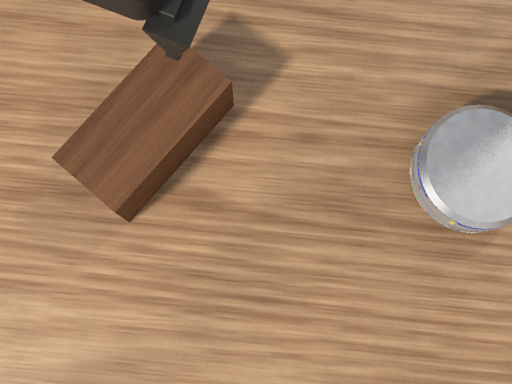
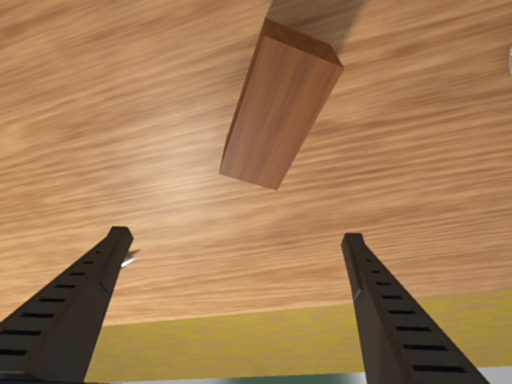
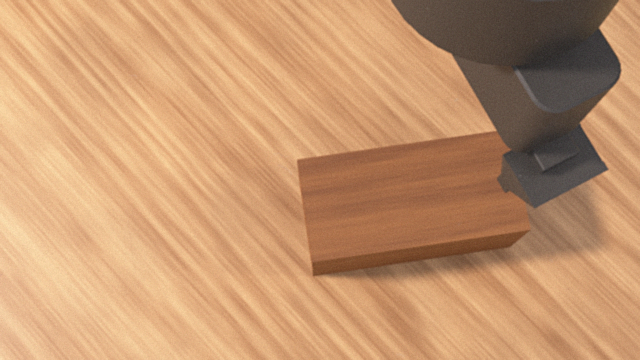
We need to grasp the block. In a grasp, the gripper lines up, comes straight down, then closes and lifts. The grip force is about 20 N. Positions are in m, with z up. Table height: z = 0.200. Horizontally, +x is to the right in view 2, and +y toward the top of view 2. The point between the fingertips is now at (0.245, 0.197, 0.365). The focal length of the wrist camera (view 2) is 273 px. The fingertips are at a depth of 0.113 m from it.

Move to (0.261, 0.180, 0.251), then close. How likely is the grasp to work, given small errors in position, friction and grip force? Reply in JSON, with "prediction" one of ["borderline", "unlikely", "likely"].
{"prediction": "borderline"}

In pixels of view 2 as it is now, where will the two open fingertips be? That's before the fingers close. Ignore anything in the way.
(214, 129) and (329, 131)

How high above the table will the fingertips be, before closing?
0.051 m

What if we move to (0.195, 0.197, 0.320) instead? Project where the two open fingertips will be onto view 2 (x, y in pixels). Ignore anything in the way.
(71, 165) and (232, 169)

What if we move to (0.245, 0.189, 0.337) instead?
(156, 199) and (328, 204)

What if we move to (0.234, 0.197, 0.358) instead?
(113, 219) and (313, 225)

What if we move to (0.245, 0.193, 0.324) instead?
(161, 177) and (325, 181)
